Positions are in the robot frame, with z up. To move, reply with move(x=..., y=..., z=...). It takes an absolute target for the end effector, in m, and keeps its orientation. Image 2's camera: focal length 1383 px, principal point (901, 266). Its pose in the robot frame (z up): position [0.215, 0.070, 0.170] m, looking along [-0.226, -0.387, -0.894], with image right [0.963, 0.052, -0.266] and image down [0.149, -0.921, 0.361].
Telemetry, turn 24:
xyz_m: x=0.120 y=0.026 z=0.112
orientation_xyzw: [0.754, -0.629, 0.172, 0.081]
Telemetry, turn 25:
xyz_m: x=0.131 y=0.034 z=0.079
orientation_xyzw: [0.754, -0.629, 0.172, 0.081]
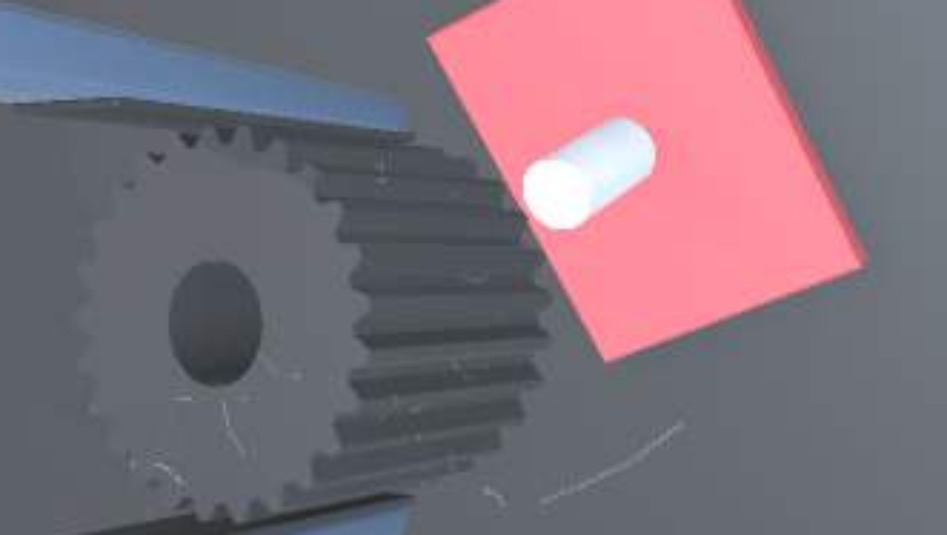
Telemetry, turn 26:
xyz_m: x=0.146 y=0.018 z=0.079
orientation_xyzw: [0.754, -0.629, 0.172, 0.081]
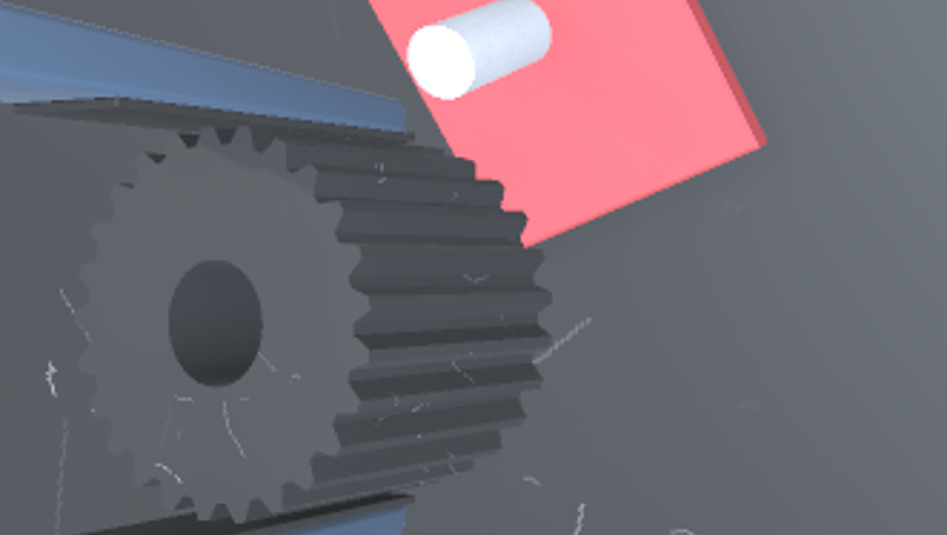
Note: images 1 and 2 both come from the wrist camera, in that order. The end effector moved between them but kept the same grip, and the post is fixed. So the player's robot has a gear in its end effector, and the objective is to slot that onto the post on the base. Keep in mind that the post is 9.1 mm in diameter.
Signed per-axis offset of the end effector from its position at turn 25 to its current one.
x=0.015 y=-0.016 z=0.000

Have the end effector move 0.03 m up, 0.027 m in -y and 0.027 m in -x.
move(x=0.119, y=-0.009, z=0.109)

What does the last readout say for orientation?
[0.754, -0.629, 0.172, 0.081]
